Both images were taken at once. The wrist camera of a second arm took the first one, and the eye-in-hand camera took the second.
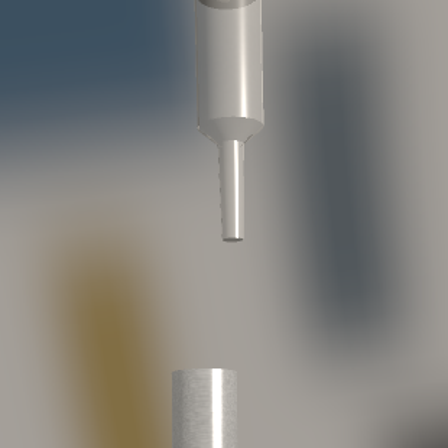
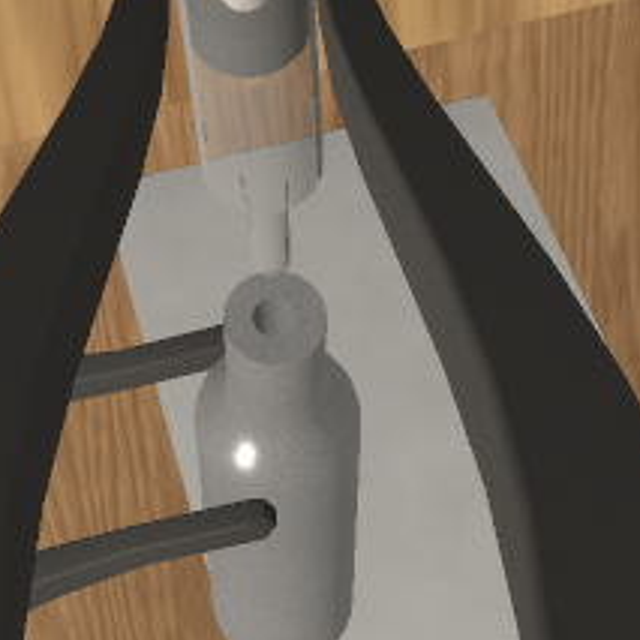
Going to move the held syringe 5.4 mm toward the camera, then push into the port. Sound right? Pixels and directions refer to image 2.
No. That move goes the wrong way. Shift the held syringe 5.4 mm away from the camera. Then slide it straight in.
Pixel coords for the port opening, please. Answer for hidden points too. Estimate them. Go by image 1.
(204,372)
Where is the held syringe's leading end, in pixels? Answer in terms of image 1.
(232,239)
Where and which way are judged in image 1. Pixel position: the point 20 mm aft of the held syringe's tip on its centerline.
(230,128)
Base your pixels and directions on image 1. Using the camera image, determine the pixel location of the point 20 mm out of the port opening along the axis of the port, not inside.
(203,263)
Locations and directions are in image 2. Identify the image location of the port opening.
(274,317)
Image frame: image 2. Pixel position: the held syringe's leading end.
(271,260)
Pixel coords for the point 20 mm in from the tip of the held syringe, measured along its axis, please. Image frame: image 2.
(262,162)
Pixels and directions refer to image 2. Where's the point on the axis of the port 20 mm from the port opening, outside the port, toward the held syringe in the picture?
(272,233)
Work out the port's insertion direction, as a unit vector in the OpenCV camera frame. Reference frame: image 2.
[0.05, 0.59, 0.80]
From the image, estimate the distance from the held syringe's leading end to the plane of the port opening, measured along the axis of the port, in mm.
24.1
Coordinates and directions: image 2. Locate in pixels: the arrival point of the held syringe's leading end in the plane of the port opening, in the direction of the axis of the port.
(274,359)
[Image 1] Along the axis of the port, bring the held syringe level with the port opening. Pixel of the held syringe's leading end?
(233,372)
